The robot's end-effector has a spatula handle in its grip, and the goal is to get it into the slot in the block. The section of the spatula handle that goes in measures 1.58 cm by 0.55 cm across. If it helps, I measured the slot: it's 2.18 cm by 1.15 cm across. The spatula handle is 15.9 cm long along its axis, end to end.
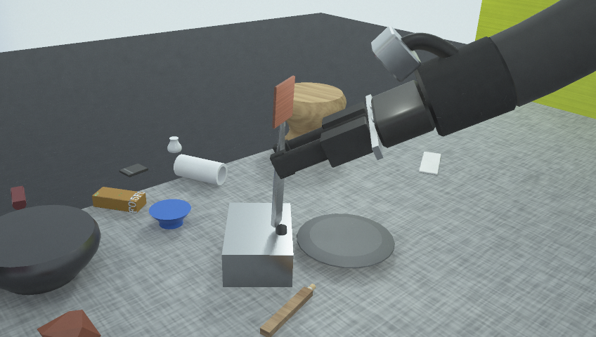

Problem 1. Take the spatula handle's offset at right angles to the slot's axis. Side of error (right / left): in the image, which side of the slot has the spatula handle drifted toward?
Left

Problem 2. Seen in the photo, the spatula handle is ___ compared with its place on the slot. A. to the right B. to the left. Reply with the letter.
B

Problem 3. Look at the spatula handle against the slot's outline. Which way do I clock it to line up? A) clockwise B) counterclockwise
B

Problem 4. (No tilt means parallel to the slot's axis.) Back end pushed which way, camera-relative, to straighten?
Away from the camera.

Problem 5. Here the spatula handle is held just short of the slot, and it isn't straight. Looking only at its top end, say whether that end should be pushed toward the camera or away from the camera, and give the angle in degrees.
Away from the camera, 8.1°

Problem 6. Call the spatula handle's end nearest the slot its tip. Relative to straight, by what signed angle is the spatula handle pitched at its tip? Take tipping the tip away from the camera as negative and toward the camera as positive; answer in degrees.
-8.1°

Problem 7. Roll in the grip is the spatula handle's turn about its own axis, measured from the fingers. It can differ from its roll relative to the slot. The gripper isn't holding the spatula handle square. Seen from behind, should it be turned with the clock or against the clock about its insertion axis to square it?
It should be turned against the clock.

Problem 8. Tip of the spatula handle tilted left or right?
Left
